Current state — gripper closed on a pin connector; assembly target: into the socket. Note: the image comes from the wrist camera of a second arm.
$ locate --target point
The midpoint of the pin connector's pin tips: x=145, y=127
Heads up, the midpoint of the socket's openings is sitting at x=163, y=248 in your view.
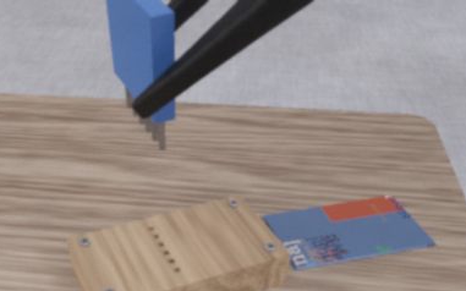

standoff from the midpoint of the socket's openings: 4.27 cm
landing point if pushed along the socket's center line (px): x=152, y=240
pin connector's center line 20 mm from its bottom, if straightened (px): x=141, y=55
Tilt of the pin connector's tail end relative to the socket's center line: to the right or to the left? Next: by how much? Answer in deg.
0°
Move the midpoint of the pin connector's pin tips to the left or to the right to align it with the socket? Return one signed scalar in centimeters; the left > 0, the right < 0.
-0.42
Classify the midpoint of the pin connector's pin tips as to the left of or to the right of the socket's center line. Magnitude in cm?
0.42 cm left
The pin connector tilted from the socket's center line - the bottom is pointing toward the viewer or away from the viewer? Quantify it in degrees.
4° away
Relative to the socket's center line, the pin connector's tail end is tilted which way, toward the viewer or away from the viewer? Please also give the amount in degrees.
4° toward
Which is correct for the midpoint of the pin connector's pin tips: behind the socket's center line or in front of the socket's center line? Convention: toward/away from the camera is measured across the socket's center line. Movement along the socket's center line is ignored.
behind
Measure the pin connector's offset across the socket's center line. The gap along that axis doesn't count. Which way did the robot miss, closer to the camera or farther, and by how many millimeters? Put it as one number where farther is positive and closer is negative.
+4.5 mm
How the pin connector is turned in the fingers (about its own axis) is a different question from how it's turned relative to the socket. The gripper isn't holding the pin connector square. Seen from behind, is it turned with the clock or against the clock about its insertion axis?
It's turned against the clock.
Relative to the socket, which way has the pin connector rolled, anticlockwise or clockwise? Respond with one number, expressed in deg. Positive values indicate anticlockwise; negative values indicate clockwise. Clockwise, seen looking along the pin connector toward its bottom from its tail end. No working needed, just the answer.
2
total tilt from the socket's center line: 4°
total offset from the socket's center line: 0.61 cm
